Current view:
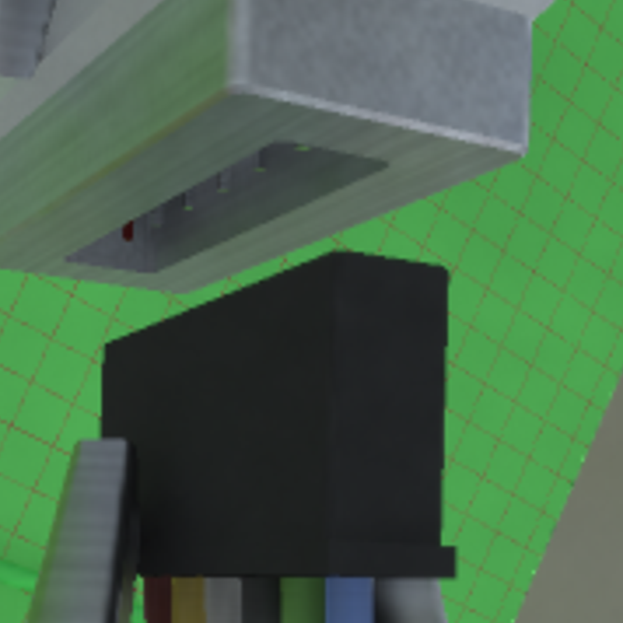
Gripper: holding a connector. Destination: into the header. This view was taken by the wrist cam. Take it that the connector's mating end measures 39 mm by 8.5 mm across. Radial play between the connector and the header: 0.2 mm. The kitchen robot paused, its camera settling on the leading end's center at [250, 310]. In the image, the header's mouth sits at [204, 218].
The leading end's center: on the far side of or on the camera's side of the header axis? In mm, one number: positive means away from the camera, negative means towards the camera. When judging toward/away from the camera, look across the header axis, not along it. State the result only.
-6.6

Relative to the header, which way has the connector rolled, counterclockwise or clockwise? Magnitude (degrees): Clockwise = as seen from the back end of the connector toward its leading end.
Counterclockwise, 1 degree

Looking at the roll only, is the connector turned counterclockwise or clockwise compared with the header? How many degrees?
Counterclockwise, 1 degree

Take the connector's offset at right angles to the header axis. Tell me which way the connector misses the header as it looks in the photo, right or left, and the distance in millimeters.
Right, 3.7 millimeters

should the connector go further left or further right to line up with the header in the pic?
further left

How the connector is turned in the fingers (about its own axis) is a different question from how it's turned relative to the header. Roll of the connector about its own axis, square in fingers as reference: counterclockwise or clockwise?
Clockwise
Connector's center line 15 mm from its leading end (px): [244, 517]
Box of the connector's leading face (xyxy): [99, 246, 454, 354]
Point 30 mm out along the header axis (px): [192, 607]
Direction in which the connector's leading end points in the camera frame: [0.03, -1.00, 0.01]

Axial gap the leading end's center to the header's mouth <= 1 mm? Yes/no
No
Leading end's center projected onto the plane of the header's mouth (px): [254, 196]
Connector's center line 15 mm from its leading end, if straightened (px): [244, 517]
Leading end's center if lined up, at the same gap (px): [200, 326]
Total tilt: 0 degrees
